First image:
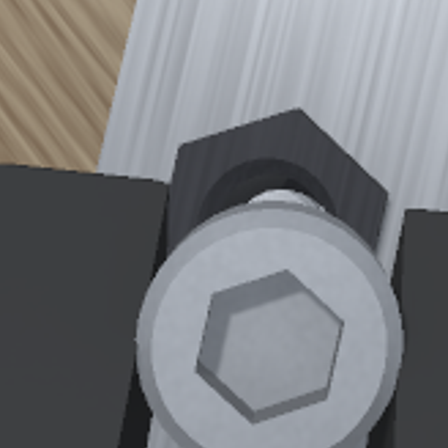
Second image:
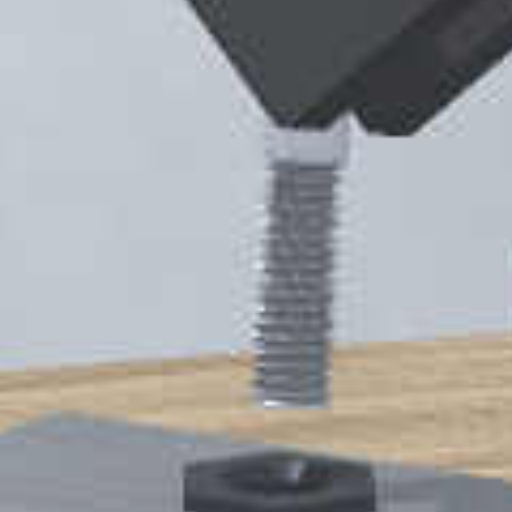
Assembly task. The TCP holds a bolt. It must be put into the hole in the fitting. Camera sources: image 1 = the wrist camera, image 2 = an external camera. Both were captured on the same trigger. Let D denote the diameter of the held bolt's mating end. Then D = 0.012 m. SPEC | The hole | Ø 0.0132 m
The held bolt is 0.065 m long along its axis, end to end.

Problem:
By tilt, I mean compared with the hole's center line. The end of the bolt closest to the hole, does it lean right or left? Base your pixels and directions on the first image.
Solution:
It leans left.

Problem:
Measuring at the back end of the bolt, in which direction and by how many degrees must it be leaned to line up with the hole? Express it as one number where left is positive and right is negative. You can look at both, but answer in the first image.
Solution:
+10°

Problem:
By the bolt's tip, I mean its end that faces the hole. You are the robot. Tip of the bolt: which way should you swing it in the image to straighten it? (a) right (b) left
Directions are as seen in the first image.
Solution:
a

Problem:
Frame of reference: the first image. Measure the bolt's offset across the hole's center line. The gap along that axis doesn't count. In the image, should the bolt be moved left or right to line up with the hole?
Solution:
Left

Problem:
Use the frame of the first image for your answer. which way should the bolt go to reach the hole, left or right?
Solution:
left

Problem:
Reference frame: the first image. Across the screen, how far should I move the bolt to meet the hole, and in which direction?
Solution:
3.6 mm to the left
